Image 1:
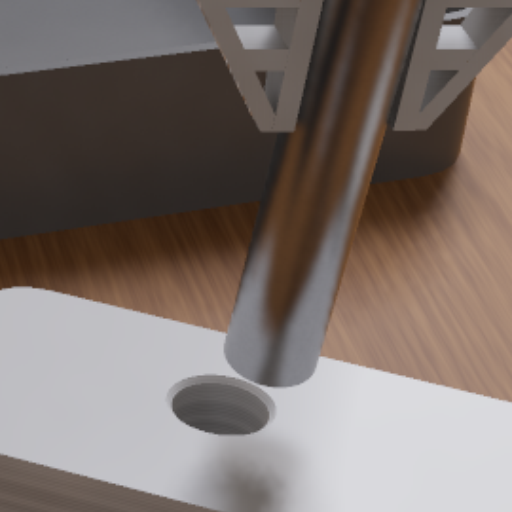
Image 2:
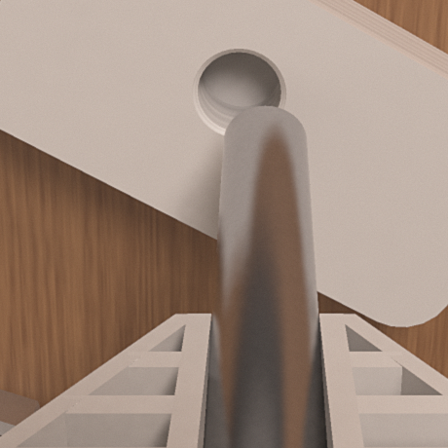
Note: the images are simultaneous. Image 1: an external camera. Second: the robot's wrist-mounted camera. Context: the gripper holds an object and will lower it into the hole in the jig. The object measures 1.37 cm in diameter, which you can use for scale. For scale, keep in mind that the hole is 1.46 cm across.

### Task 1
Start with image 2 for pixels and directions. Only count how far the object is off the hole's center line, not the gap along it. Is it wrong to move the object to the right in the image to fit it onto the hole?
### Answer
Yes

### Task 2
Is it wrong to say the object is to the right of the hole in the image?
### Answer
No

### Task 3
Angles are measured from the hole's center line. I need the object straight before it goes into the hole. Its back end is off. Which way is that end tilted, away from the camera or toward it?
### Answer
Away from the camera.

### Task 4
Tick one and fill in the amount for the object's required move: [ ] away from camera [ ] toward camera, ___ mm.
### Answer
Toward camera, 4 mm

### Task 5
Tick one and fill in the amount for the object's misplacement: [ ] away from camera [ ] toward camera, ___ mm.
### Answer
Away from camera, 4 mm

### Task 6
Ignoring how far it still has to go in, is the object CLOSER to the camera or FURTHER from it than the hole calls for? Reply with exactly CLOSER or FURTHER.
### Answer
FURTHER
